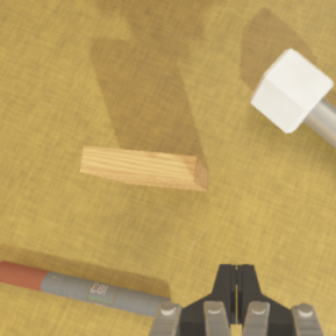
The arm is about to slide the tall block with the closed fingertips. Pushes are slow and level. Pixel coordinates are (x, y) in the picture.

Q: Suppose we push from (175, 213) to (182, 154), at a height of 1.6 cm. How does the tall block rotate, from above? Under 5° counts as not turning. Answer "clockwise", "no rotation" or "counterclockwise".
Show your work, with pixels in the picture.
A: In the picture, it goes mostly up.
The center of mass is at (157, 172). Projected to the push's height, it's at (166, 177).
The push's line passes right of the center of mass.
Pushing up, right of the center of mass, turns it counterclockwise.
Answer: counterclockwise
